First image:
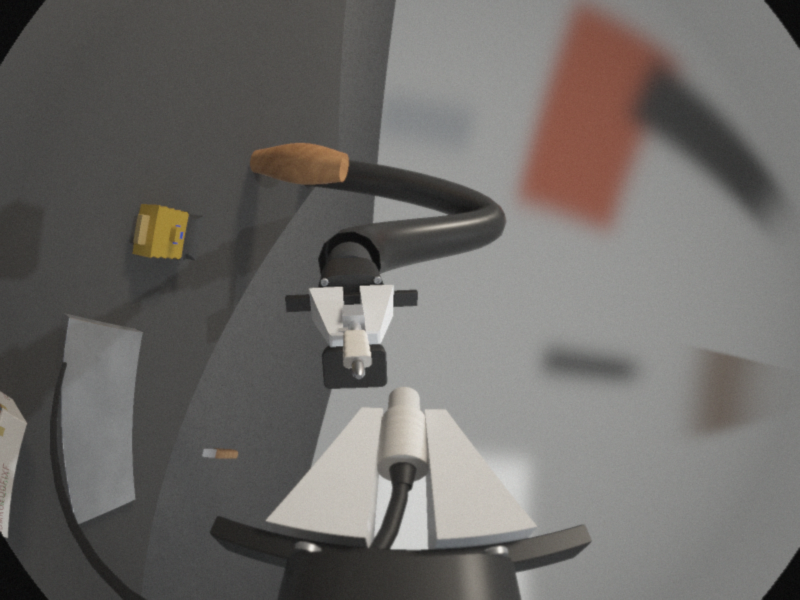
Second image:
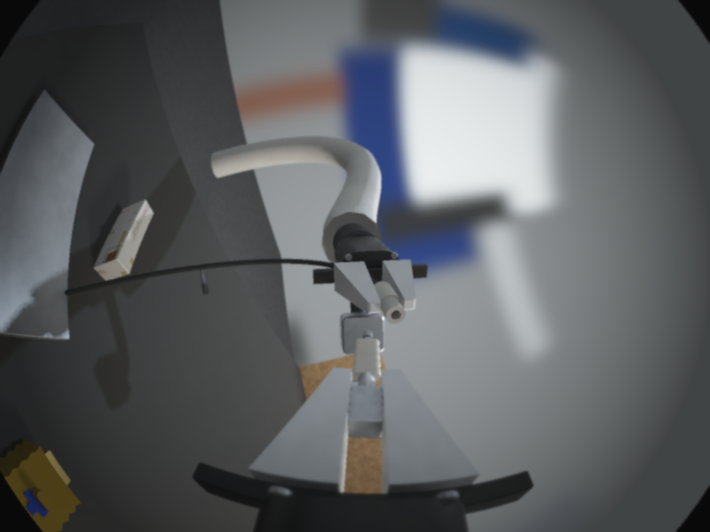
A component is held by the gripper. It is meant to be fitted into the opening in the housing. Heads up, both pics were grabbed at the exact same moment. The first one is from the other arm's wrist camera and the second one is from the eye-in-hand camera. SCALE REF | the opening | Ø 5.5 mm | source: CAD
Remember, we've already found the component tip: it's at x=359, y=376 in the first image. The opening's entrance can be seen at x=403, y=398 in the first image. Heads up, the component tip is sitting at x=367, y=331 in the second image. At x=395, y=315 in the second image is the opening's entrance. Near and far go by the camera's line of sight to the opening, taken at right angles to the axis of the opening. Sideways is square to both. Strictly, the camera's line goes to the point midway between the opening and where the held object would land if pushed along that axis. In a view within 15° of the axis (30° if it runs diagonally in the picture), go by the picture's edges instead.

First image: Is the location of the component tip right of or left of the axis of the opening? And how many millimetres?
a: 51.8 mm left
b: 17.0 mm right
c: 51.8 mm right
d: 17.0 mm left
d
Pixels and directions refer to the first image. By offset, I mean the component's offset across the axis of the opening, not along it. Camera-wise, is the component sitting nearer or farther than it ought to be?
nearer
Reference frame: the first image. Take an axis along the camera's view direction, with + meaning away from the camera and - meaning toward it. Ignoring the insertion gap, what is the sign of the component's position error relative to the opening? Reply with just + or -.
-
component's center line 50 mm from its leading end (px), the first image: x=353, y=320
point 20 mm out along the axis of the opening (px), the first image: x=404, y=367
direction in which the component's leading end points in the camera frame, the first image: [0.20, 0.35, -0.92]
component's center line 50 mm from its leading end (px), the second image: x=365, y=409
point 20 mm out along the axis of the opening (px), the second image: x=408, y=335
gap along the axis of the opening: 6.8 mm
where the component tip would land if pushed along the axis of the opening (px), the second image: x=364, y=324
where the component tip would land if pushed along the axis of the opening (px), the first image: x=356, y=387
